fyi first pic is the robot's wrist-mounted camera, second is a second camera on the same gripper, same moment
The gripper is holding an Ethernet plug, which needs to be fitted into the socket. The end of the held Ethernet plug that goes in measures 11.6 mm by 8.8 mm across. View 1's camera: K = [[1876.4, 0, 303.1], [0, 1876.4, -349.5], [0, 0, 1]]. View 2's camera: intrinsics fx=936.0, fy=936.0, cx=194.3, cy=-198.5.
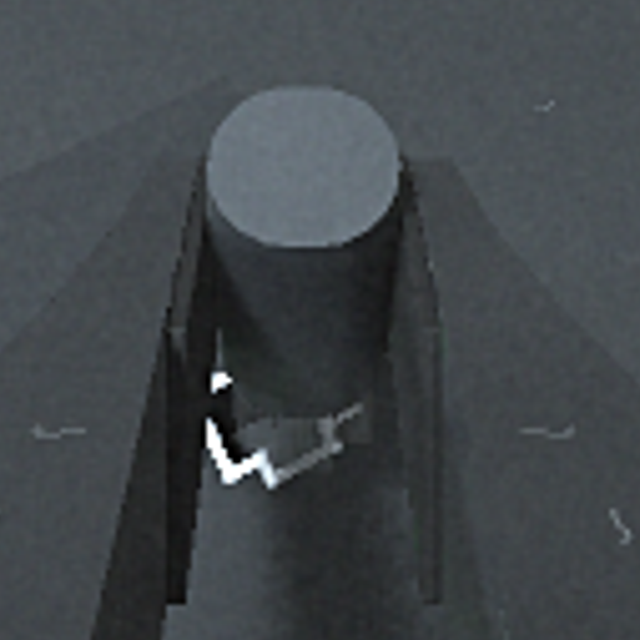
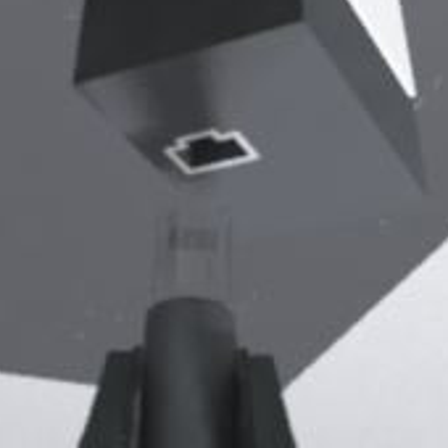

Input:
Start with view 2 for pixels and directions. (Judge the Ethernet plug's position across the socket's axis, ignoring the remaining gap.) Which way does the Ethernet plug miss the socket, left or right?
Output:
left
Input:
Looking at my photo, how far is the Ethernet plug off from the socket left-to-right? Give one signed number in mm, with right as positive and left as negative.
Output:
-2.9 mm
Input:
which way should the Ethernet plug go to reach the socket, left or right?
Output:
right
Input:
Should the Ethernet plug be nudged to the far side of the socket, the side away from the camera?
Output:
Yes
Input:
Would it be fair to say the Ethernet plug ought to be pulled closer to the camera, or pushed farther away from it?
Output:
pushed
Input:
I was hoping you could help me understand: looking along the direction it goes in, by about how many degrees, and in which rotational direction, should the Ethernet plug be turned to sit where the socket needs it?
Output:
28° counterclockwise
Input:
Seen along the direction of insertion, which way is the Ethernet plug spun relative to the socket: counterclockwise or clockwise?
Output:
It's spun clockwise.
